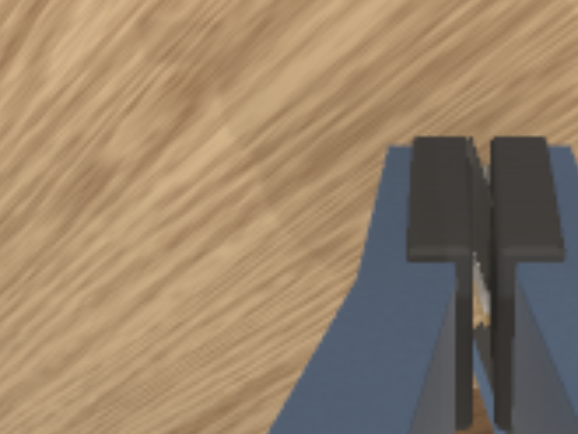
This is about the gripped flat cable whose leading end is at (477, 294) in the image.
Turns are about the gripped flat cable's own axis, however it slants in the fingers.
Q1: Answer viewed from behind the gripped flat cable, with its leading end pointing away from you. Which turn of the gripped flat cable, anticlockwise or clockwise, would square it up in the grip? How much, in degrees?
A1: clockwise, 15°

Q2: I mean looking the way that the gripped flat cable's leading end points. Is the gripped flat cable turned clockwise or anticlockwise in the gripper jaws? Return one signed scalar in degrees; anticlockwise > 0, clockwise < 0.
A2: 15

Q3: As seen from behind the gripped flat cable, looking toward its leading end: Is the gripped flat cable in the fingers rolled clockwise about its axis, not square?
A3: no

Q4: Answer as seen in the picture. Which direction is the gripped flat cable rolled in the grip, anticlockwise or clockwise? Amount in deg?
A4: anticlockwise, 15°
